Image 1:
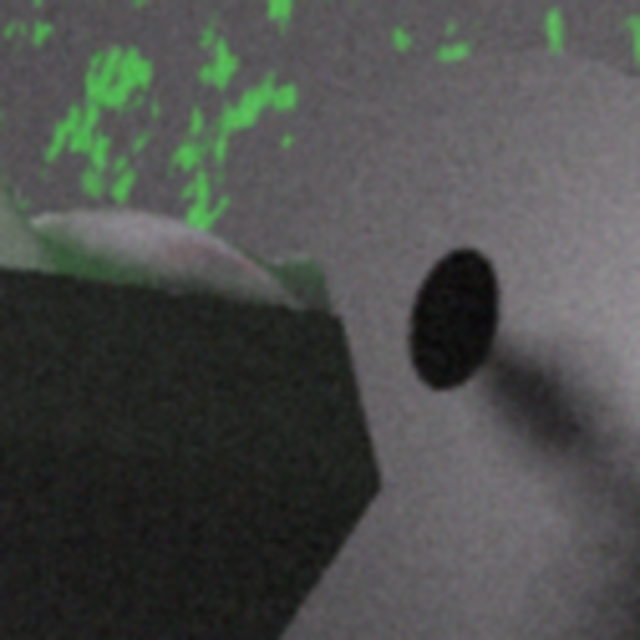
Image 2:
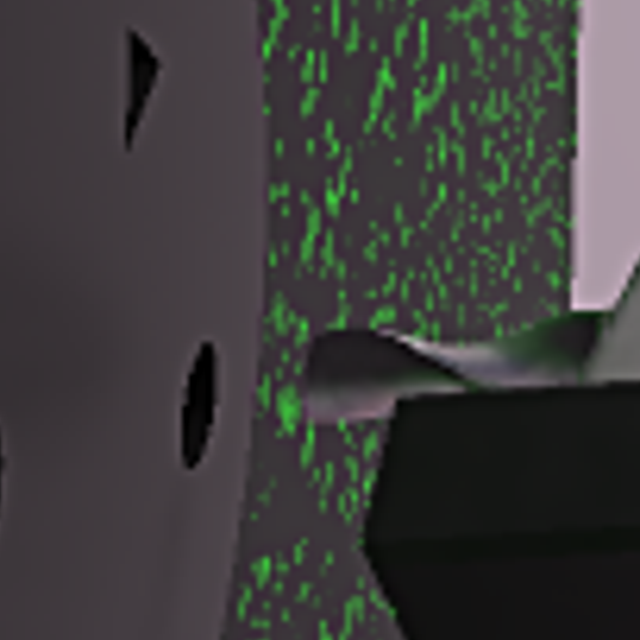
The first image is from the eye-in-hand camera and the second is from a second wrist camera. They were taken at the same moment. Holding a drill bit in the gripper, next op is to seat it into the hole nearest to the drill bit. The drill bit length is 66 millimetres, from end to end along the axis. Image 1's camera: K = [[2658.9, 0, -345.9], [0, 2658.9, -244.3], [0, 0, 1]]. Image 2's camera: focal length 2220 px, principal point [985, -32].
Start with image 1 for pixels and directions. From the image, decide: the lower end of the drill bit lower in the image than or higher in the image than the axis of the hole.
Lower

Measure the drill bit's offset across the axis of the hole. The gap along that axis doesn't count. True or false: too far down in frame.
True

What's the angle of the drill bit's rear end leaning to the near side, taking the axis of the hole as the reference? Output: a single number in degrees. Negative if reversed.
-9

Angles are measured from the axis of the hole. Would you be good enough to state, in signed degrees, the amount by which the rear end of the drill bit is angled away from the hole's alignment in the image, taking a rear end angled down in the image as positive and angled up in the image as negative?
+9°

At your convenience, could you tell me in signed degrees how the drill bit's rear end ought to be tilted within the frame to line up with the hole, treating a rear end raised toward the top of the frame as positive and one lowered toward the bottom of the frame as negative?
+9°

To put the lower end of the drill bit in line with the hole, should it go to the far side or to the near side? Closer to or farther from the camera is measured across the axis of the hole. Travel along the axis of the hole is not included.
Near side
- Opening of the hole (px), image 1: [453, 319]
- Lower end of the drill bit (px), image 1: [315, 292]
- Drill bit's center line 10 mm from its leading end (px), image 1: [139, 267]
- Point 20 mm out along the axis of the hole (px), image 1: [134, 216]
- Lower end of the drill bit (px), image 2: [313, 376]
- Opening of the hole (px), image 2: [199, 406]
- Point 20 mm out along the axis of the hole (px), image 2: [517, 428]
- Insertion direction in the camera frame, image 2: [-0.99, -0.09, -0.08]
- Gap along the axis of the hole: 7 mm
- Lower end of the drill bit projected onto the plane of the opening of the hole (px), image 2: [200, 368]
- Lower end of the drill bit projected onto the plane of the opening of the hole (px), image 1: [423, 327]
